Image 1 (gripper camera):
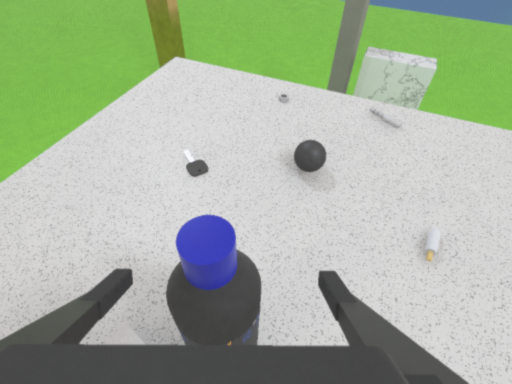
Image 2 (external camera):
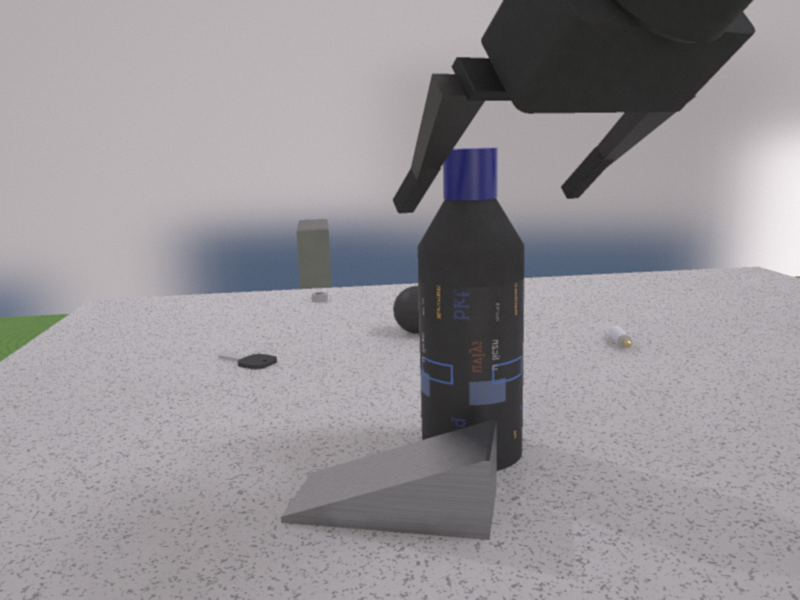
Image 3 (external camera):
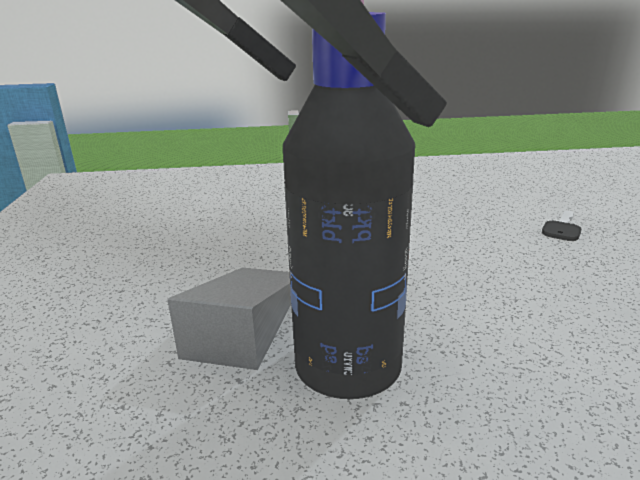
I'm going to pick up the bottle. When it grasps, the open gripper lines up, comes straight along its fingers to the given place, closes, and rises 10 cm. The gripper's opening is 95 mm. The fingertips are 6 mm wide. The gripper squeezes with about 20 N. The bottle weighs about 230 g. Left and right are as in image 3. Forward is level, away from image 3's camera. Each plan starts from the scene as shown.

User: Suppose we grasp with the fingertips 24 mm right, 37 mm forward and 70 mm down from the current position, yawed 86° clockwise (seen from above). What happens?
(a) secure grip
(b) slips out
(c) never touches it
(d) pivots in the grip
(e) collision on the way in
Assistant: e

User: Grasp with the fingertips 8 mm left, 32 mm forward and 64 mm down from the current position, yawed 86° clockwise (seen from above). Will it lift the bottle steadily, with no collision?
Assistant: No.

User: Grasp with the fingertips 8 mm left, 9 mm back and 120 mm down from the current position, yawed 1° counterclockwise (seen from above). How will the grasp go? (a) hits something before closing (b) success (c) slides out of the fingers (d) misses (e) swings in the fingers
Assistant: a

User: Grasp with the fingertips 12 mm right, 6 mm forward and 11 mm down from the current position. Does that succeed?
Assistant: Yes.

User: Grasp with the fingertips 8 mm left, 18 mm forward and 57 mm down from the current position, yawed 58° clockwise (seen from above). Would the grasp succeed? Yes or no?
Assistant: Yes

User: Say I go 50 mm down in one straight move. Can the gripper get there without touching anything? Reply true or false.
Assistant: true

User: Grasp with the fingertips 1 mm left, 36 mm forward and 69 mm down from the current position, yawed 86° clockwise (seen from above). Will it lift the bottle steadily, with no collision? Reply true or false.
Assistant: false

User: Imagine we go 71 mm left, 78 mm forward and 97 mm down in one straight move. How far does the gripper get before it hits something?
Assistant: About 46 mm
